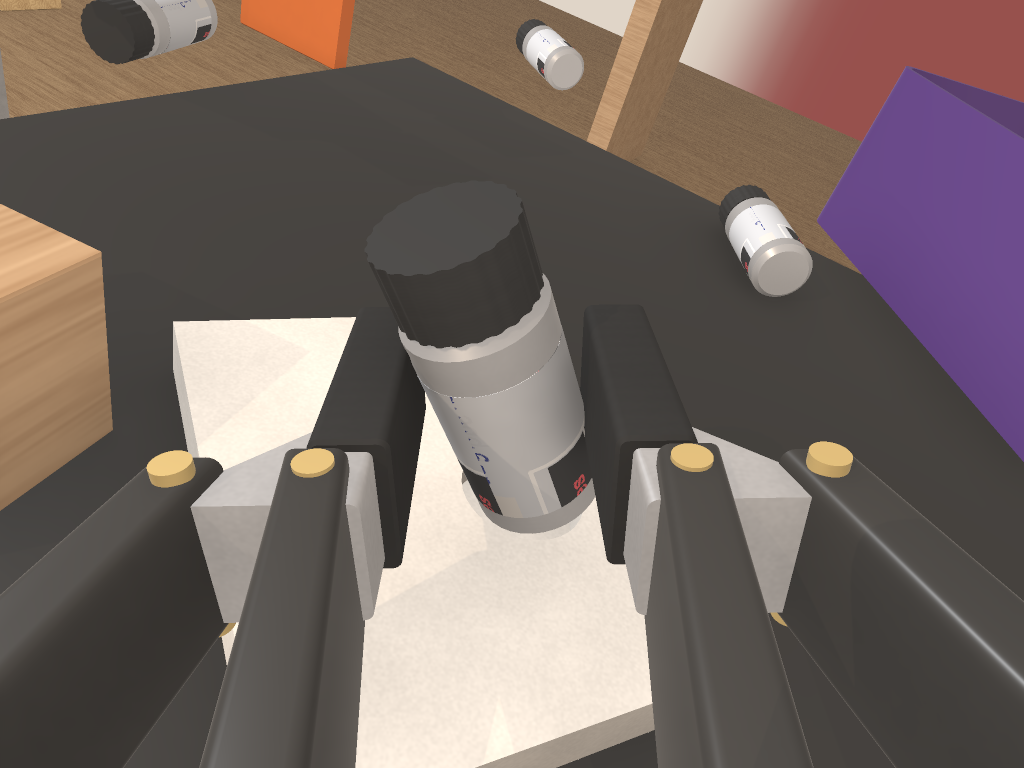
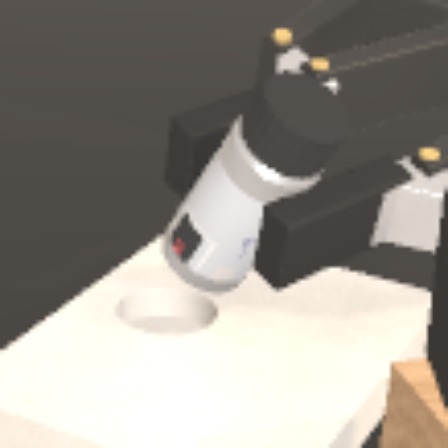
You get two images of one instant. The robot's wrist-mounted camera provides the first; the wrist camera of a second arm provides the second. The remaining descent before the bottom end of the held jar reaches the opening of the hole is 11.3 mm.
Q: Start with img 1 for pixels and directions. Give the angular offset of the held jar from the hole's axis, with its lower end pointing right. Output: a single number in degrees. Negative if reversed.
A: 27

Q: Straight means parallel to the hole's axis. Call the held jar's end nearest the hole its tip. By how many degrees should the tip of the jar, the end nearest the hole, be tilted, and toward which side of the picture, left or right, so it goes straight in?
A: 27° to the left

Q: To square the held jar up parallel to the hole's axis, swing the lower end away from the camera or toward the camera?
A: toward

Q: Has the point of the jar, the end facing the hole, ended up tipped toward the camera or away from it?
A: Away from it

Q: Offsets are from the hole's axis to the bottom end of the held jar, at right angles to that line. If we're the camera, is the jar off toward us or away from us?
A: toward us

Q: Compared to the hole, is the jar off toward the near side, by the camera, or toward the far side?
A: Toward the near side, 9.3 mm.

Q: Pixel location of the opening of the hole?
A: (523, 489)

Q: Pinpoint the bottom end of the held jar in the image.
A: (541, 486)

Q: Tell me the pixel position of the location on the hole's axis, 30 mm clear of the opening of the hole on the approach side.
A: (571, 375)

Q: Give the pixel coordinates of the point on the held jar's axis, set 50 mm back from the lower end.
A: (457, 263)

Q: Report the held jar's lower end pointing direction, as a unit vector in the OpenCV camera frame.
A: [0.25, 0.70, 0.67]

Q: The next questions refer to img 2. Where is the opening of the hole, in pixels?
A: (167, 310)

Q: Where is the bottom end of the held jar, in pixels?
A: (200, 261)

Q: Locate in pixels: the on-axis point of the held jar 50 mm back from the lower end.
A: (294, 125)

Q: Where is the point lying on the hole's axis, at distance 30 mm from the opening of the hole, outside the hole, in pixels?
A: (171, 200)

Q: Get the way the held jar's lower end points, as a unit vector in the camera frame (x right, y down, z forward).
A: [-0.41, 0.57, 0.71]

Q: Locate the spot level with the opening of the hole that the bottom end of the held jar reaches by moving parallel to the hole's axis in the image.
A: (198, 300)

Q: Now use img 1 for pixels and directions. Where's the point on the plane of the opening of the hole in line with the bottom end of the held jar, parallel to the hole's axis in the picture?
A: (523, 526)

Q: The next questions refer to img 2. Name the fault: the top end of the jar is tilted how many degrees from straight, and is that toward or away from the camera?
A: 22 degrees toward the camera

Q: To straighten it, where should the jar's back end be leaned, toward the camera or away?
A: It should be leaned away from the camera.
